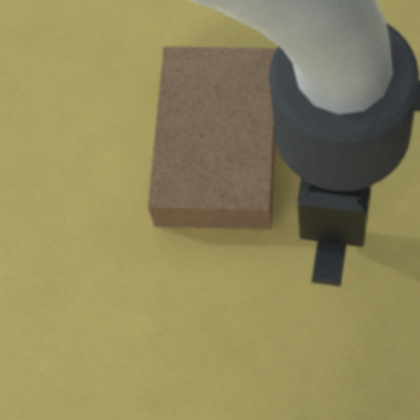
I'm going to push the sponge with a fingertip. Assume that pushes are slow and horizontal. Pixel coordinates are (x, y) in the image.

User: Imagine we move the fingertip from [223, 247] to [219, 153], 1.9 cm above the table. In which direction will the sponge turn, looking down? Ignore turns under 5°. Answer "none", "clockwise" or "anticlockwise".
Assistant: none
